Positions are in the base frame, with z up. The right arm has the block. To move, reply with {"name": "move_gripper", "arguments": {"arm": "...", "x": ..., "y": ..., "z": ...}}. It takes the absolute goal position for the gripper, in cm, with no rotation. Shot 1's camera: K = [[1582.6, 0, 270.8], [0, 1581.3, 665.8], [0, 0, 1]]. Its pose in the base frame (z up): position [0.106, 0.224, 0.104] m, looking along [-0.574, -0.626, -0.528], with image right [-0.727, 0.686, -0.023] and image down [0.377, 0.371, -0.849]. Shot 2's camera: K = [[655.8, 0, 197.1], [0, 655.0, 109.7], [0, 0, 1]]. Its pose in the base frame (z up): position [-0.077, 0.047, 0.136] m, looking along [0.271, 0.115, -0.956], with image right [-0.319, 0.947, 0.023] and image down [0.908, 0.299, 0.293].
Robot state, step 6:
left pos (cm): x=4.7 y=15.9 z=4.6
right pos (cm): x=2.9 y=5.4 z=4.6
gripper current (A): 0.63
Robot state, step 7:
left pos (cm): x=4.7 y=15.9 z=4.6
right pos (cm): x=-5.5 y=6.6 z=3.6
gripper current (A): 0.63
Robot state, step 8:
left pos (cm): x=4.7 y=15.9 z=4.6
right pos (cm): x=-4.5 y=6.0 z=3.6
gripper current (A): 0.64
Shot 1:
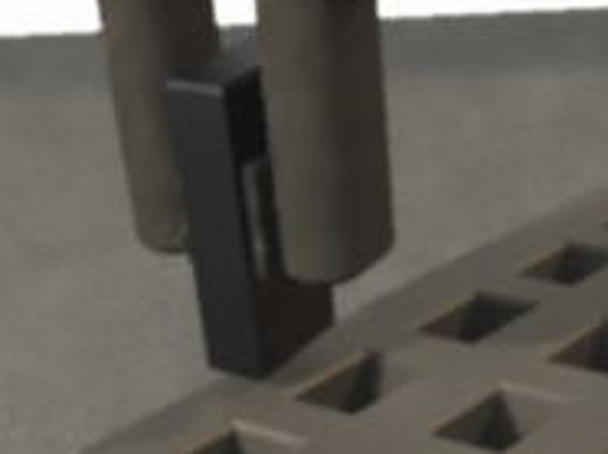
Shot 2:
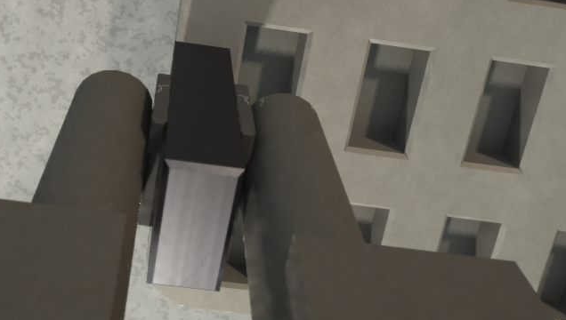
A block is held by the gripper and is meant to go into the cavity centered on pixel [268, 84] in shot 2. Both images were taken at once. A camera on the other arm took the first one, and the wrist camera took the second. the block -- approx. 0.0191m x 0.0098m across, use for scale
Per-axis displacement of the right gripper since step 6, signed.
x=-7.4 y=0.6 z=-1.0
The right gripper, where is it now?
x=-4.5 y=6.0 z=3.6
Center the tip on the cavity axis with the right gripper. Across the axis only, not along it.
{"name": "move_gripper", "arguments": {"arm": "right", "x": -5.0, "y": 7.3, "z": 3.6}}
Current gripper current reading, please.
0.64 A
